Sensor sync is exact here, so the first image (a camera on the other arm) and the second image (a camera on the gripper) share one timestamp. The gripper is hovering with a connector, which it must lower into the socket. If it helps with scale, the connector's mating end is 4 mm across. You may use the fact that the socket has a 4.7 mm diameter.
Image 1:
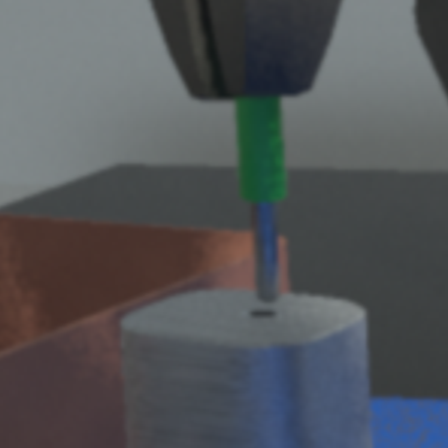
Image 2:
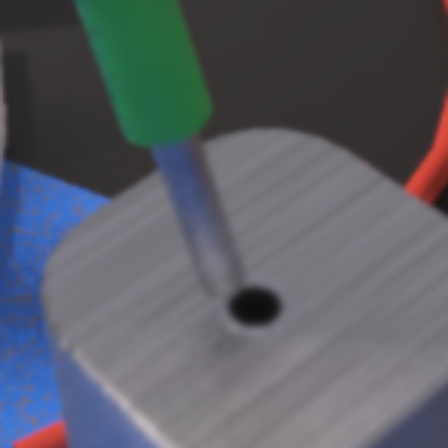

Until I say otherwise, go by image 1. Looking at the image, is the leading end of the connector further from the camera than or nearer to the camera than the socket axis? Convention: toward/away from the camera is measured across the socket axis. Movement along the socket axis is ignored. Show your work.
Image 1: tip at (268, 299), socket at (262, 313)
Image 2: tip at (225, 285), socket at (254, 306)
Let g be the gap along the axis, d the offset away from image 1's camera, and s the offset to the right in image 1
s ≈ 1.0 mm
In image 1 it looks 2.3 mm out along the axis: 0.97 g + 0.23 d = 2.3
In image 2 it looks -2.3 mm across the axis (right is positive): 0.93 d - 0.37 s = -2.3
Solving: g = 2.9 mm, d = -2.1 mm
Answer: nearer
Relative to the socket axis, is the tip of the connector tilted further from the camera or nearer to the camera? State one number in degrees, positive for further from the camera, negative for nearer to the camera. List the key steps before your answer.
If it were straight, the connector would be seen about 77° from end-on
It's seen about 65° from end-on
Its top leans 77 - 65 = 12° nearer to the camera, so its tip points further from the camera
Answer: +12
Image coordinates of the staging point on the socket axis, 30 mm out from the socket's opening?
(252, 130)
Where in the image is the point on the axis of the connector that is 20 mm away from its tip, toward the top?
(262, 182)
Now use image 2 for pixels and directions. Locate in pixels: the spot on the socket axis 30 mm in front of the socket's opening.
(232, 24)
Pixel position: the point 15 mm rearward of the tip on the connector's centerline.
(177, 146)
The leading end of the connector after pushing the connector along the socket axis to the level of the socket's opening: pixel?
(227, 309)
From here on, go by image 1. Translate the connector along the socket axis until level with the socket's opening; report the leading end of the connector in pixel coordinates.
(269, 316)
